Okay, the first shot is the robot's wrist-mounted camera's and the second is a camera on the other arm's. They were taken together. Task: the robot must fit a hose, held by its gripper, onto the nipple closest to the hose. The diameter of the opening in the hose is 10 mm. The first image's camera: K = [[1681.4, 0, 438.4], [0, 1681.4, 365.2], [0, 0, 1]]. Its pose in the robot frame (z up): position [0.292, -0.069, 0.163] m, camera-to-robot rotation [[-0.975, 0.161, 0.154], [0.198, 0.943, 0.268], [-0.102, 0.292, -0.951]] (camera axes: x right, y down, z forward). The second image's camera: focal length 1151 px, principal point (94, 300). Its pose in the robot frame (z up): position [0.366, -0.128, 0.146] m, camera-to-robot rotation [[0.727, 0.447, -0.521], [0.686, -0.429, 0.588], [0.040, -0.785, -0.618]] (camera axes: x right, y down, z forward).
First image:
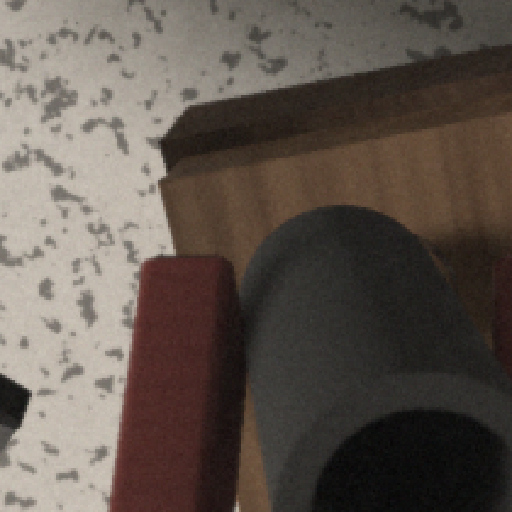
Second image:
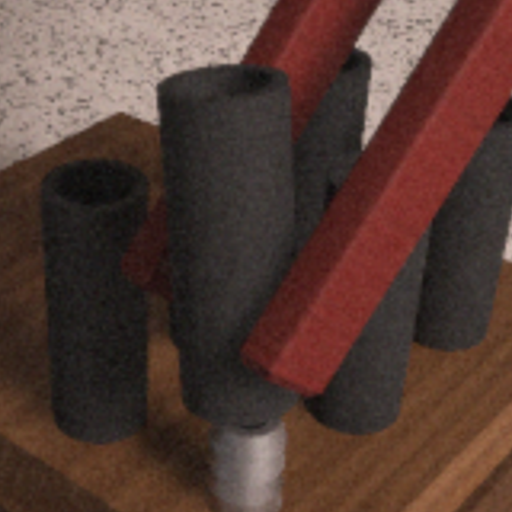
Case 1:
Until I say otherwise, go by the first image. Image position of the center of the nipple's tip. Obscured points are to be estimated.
(388, 337)
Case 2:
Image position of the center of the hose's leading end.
(340, 303)
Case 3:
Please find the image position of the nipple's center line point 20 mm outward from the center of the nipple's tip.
(371, 425)
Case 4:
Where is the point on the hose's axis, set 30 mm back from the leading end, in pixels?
(401, 463)
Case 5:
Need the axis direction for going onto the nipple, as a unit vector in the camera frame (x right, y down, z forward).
[0.02, -0.28, 0.96]
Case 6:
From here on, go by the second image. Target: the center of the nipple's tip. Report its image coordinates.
(248, 416)
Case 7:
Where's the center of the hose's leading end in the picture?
(240, 395)
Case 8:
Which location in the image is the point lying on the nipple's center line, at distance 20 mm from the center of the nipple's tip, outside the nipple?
(258, 278)
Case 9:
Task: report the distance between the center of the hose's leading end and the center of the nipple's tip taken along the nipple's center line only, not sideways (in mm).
7.1 mm
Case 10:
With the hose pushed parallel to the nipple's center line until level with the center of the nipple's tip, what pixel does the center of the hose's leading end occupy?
(237, 443)
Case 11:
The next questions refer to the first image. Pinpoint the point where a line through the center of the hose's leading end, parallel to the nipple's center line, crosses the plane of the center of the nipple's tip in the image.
(348, 278)
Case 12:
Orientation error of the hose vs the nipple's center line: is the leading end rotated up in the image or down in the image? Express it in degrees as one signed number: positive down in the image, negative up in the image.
-1
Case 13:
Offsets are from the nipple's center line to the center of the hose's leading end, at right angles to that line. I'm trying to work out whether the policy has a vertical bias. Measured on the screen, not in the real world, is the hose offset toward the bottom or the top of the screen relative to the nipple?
Top
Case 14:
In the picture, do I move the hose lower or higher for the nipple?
Move it lower in the picture.
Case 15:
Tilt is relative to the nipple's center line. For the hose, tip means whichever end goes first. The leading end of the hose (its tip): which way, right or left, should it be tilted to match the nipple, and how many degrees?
Right, 10°
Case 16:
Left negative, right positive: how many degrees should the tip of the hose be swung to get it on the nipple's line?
10°
